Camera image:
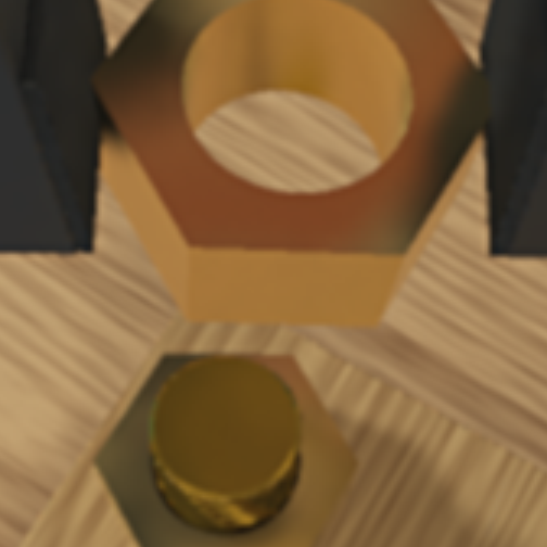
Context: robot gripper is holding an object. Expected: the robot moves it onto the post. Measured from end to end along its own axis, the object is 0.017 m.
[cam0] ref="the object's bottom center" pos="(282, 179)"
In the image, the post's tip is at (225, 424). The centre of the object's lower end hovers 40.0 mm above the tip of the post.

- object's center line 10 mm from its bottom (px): (291, 129)
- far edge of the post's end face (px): (227, 357)
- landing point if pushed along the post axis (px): (273, 324)
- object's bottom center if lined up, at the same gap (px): (221, 302)
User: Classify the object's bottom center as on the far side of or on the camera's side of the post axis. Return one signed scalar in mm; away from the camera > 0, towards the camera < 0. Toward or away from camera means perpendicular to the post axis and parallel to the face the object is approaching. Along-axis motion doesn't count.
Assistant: 13.7
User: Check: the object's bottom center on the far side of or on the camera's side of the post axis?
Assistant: far side
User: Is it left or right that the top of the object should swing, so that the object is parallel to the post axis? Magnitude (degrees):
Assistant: 2.7 degrees left
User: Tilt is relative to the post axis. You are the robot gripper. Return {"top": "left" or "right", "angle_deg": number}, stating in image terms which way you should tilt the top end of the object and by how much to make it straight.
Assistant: {"top": "left", "angle_deg": 2.7}
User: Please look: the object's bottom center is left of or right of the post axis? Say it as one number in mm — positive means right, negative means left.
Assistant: 5.8
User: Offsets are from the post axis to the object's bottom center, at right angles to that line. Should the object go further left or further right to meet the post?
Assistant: left
